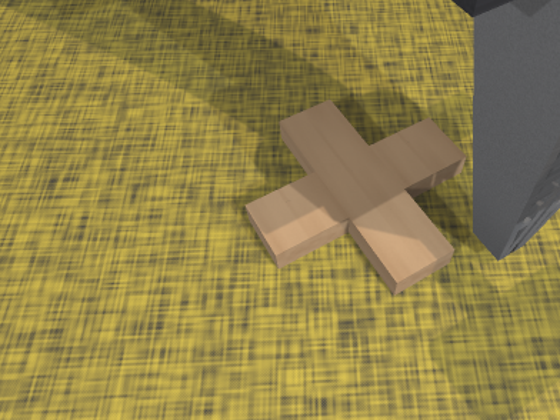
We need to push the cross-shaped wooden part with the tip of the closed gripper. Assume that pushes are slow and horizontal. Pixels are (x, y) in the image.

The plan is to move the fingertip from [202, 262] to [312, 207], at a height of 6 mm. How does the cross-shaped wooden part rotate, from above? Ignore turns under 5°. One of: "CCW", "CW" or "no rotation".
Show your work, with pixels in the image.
In the image, it goes mostly right.
The center of mass is at [359, 187].
The push's line passes through the center of mass.
Pushing right, through the center of mass, slides it with almost no turn.
Answer: no rotation
